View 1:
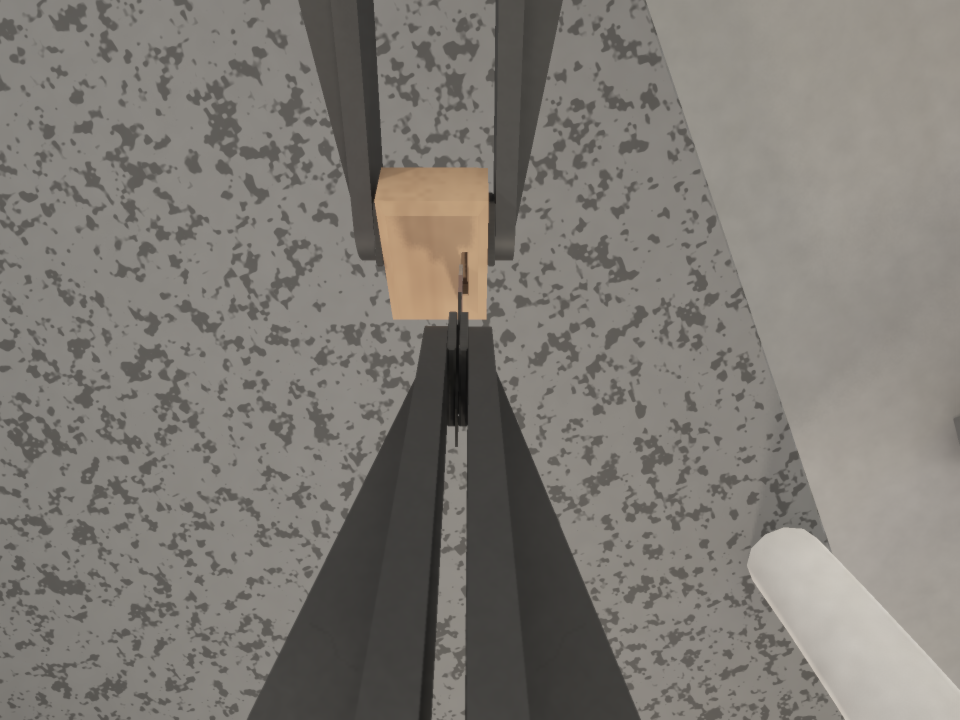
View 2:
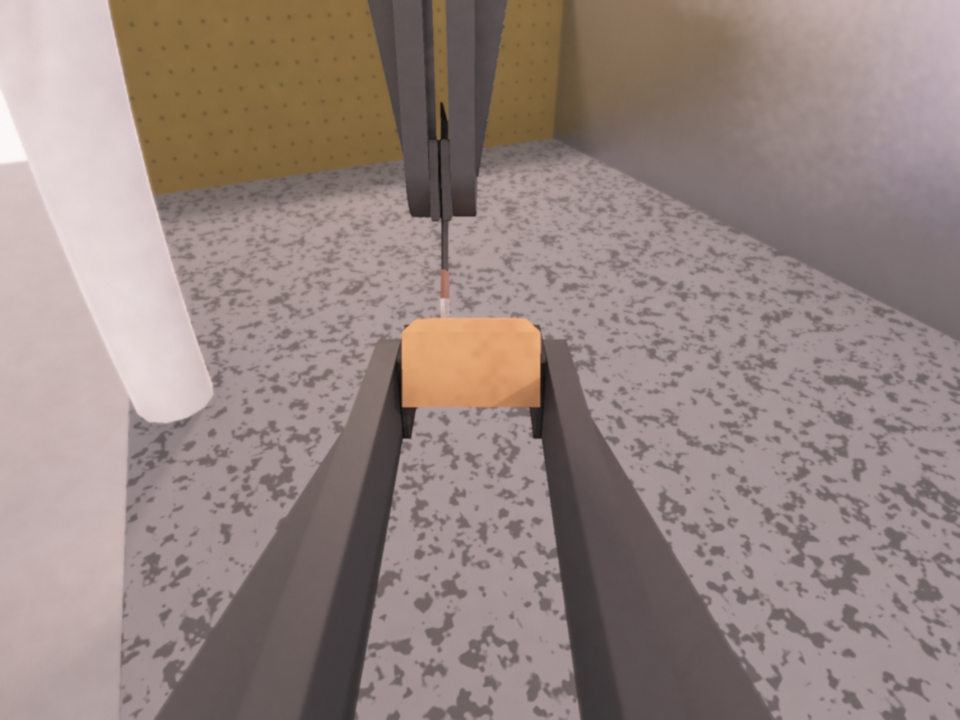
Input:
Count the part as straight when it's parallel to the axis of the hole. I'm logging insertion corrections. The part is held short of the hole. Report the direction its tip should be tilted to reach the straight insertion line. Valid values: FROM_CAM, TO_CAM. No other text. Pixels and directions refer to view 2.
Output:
TO_CAM
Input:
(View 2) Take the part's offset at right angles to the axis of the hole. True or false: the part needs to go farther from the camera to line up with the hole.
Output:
False
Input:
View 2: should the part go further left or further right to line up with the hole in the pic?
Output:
further left
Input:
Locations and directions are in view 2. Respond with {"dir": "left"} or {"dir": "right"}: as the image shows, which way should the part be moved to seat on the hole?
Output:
{"dir": "left"}
